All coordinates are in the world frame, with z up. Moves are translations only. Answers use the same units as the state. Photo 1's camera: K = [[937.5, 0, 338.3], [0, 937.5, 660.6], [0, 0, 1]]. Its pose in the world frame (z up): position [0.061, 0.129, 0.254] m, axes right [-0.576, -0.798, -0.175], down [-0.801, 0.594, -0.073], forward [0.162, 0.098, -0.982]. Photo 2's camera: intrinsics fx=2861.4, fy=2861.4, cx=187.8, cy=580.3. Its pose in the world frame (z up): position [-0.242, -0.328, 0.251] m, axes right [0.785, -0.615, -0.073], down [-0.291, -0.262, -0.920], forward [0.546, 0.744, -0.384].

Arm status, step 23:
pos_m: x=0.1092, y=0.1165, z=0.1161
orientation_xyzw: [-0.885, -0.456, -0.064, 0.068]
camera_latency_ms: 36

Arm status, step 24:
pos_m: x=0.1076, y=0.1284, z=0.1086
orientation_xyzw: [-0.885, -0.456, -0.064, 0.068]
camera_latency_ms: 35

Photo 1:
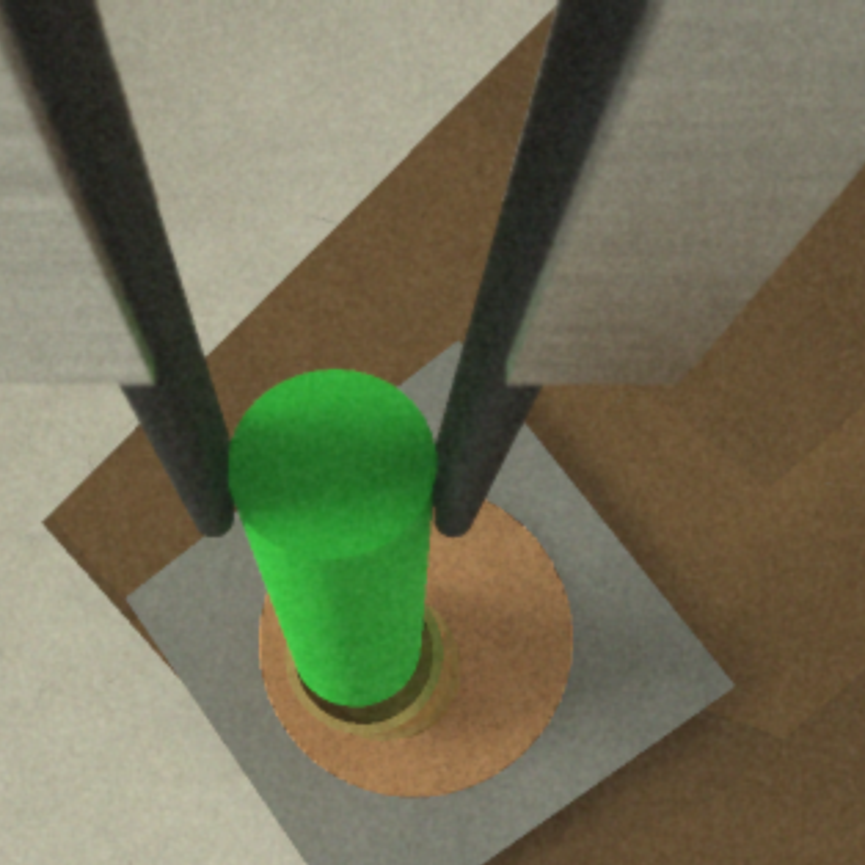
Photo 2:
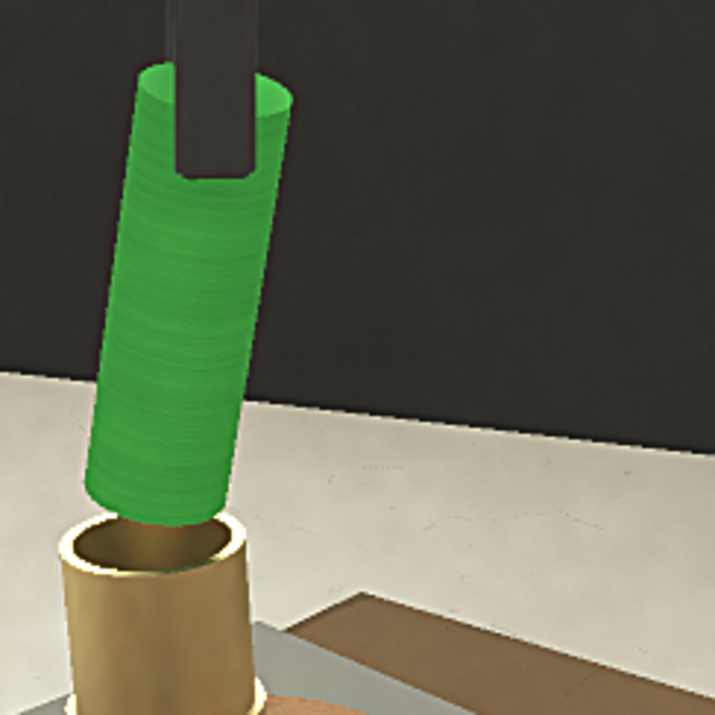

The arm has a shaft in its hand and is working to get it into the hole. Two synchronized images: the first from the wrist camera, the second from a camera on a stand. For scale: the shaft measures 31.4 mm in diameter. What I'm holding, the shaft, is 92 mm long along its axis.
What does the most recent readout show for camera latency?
35 ms
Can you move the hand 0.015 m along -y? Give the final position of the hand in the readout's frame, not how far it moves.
x=0.1076, y=0.1134, z=0.1086
